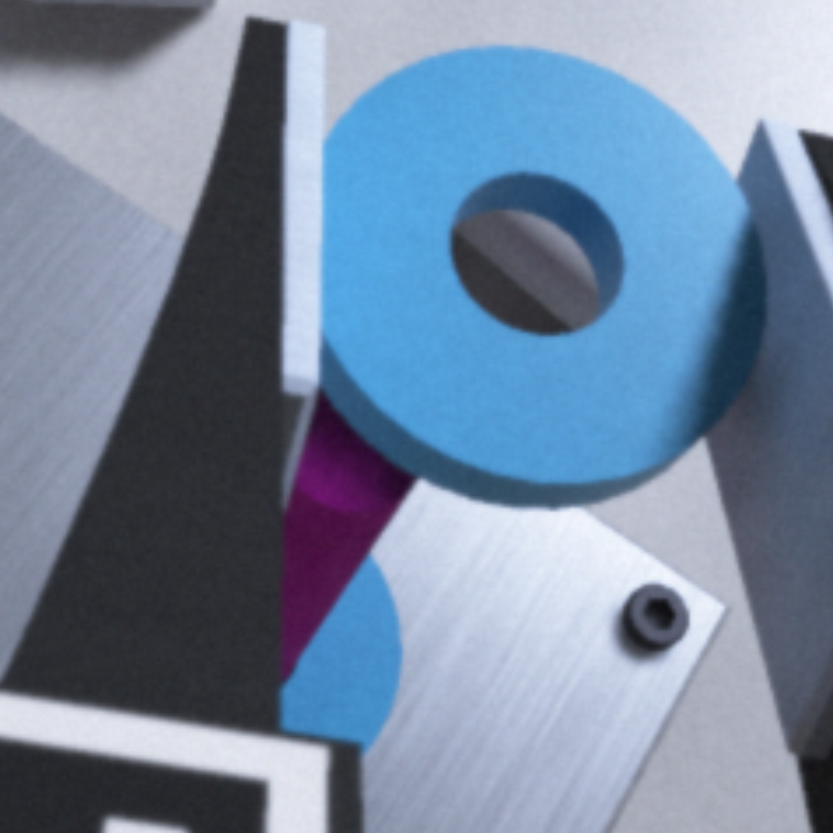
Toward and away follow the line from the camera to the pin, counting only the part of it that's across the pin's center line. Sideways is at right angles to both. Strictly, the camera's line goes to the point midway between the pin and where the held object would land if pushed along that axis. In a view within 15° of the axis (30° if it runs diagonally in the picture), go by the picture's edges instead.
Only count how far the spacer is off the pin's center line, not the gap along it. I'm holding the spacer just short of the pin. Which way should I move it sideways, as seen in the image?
Left.
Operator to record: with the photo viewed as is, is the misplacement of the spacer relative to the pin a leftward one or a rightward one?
Rightward
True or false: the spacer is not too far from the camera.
False
